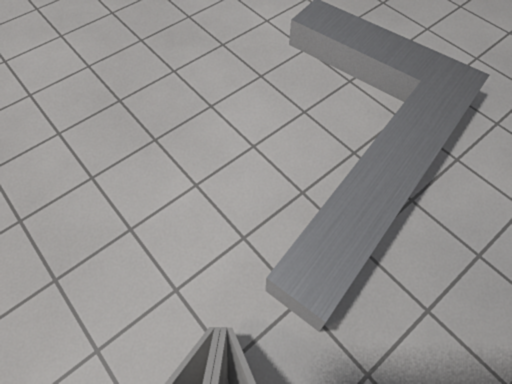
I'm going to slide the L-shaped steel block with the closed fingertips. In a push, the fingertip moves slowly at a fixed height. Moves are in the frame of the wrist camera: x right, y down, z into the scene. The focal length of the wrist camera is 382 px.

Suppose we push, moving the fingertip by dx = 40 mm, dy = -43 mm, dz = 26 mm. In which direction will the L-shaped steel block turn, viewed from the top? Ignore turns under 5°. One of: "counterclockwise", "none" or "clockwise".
none

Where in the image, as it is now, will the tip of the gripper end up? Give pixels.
(342, 198)

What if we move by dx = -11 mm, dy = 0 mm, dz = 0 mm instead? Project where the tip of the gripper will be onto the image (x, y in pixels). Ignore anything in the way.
(182, 353)
